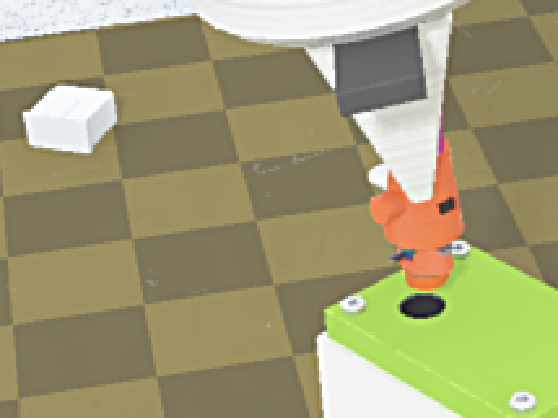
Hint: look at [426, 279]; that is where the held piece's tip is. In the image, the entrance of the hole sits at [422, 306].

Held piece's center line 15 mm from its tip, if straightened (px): [423, 230]
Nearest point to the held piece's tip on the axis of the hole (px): [421, 281]
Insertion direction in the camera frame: [0.07, 0.80, 0.59]
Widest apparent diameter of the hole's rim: 44 px
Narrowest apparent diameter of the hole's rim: 24 px
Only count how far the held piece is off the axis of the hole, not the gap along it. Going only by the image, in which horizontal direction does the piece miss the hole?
Rightward
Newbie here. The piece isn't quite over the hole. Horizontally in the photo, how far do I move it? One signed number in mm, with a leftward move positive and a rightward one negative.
+1.5 mm
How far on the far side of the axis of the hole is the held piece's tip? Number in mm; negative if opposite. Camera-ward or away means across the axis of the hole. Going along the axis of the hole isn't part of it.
+0.9
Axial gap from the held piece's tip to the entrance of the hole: 7.6 mm
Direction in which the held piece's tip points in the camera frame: [0.07, 0.80, 0.59]
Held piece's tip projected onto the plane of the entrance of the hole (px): [428, 303]
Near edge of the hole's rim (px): [423, 318]
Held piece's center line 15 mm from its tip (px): [423, 230]
